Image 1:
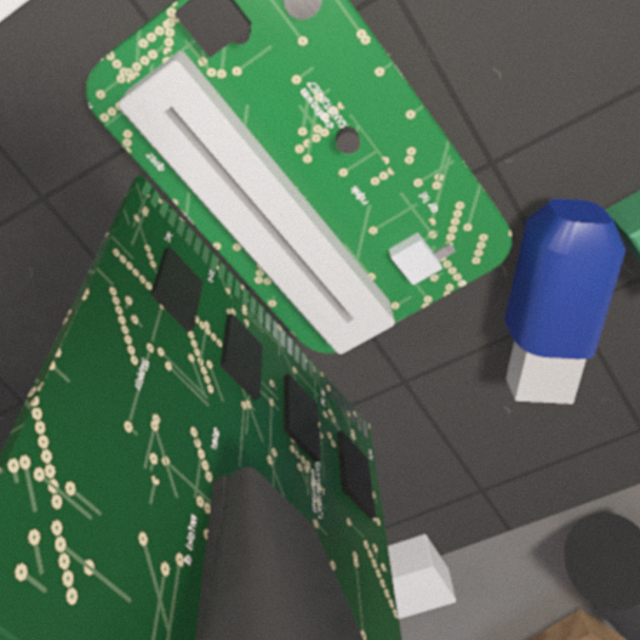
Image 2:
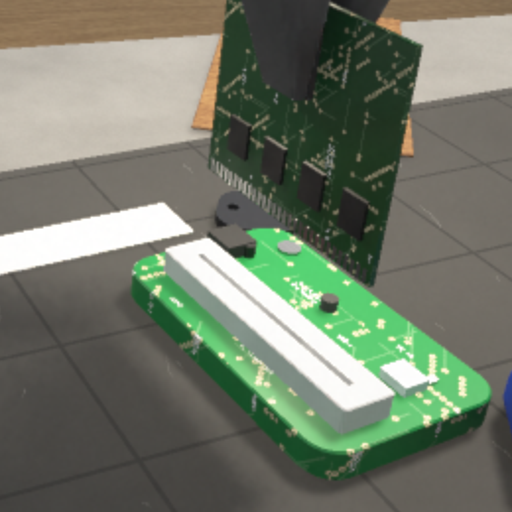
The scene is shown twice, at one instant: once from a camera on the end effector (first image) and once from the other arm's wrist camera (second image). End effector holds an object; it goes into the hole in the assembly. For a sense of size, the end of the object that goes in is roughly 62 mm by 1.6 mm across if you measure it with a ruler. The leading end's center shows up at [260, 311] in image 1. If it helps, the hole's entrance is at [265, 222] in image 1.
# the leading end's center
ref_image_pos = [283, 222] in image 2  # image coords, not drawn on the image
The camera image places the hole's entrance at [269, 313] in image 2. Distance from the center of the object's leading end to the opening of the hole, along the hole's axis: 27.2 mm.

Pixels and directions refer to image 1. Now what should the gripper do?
It's lined up and straight, so push it straight in.

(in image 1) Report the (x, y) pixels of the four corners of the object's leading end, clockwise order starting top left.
[137, 183], [145, 178], [366, 420], [358, 424]

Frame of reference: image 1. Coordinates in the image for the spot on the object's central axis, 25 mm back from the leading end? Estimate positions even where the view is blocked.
[253, 444]

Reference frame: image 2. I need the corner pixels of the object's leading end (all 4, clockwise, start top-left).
[209, 170], [214, 169], [370, 284], [365, 285]

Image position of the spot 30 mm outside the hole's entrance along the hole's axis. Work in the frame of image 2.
[284, 212]

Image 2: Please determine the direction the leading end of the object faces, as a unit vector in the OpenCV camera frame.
[-0.01, 0.88, 0.47]

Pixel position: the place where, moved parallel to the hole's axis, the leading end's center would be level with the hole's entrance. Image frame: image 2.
[269, 313]

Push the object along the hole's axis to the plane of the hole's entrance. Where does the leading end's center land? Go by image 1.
[265, 222]
